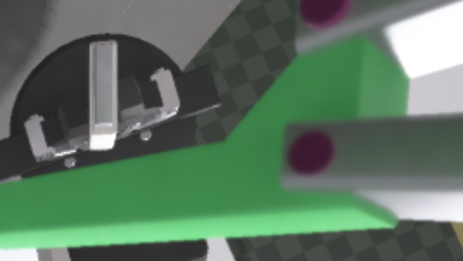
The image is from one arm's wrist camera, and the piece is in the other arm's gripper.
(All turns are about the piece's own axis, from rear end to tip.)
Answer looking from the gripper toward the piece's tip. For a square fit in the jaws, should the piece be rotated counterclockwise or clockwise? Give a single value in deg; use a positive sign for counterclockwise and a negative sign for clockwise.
-16
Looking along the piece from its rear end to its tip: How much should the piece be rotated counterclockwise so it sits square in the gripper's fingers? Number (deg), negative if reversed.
-16
